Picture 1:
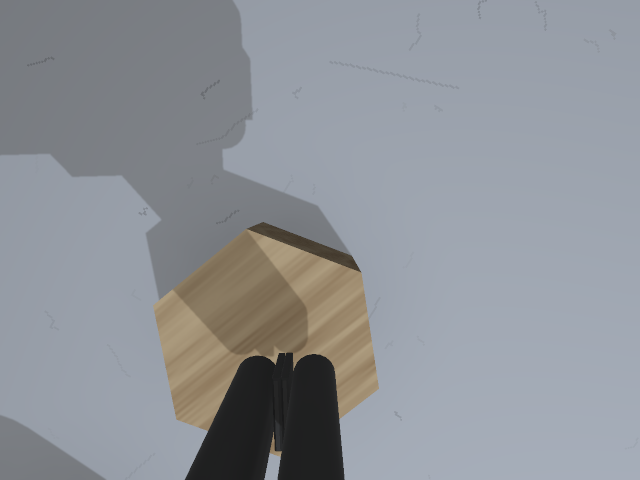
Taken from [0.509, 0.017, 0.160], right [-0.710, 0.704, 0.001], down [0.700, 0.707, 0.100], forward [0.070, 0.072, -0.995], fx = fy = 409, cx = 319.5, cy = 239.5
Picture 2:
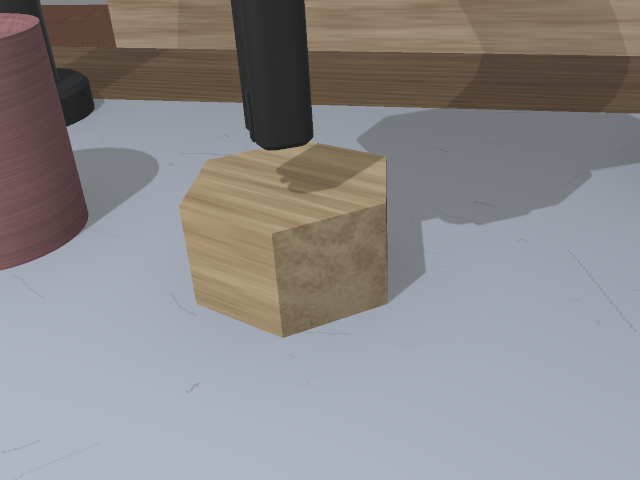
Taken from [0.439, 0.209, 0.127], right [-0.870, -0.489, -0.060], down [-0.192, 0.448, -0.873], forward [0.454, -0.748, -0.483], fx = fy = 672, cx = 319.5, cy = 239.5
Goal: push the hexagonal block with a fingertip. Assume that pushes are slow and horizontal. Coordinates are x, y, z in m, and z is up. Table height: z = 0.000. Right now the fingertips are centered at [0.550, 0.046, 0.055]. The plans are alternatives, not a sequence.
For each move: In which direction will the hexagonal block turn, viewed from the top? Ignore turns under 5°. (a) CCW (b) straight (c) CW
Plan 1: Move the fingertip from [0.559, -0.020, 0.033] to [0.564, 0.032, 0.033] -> a
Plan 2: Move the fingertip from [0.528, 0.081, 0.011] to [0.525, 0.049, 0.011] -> a
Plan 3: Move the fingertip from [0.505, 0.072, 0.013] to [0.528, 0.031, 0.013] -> a
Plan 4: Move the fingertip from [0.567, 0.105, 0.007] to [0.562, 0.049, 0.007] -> c
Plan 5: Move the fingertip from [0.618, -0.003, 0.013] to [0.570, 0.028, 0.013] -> b
